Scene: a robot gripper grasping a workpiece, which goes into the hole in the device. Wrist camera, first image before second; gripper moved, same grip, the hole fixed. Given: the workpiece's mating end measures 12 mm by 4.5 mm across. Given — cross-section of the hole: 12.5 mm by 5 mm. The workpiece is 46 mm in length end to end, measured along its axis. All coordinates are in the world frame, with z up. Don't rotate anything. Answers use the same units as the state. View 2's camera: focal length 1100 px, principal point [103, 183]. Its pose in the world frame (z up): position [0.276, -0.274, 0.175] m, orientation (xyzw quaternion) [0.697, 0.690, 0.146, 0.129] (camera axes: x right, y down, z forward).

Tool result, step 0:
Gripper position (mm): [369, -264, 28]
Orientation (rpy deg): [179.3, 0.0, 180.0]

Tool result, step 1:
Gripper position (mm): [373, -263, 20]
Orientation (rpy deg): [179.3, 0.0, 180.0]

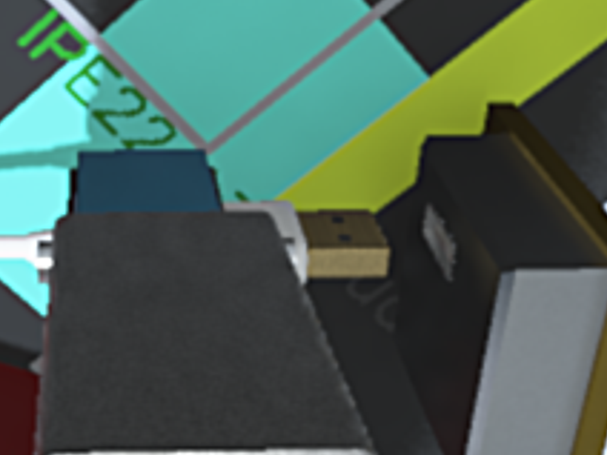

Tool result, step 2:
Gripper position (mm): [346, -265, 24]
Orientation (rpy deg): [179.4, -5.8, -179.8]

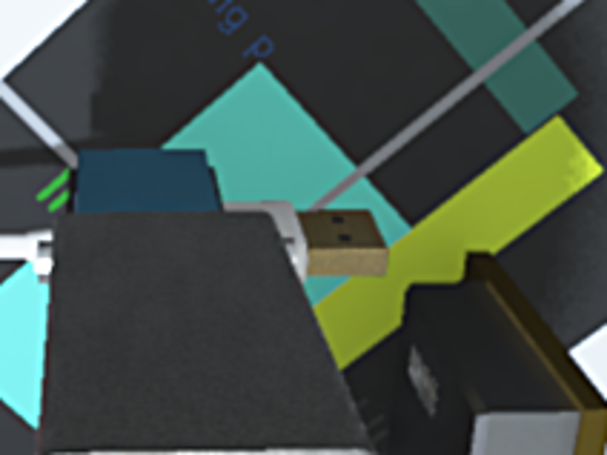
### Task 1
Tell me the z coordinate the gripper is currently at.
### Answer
24 mm
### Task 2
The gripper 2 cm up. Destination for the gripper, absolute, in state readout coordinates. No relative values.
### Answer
[346, -265, 44]
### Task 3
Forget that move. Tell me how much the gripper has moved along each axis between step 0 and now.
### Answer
[-23, -1, -4]
